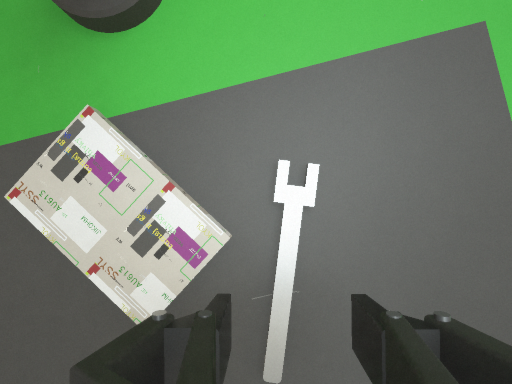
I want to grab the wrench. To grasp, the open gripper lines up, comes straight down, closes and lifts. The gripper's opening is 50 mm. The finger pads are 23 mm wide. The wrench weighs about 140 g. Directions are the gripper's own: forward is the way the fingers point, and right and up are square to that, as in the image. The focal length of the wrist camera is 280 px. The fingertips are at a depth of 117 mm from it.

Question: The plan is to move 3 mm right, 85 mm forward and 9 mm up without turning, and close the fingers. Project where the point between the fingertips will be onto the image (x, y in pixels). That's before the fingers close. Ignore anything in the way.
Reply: (285, 255)

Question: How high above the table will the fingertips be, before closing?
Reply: 4 mm

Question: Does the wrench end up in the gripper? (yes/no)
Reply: yes

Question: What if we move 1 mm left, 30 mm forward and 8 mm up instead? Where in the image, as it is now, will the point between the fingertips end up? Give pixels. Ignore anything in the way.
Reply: (283, 280)

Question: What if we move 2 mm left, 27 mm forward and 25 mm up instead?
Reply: (281, 249)

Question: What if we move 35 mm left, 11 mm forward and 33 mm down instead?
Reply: (214, 380)

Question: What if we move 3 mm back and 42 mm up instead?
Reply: (290, 220)

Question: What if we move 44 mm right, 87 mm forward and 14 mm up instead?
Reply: (340, 248)

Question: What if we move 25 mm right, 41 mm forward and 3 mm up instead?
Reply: (328, 283)
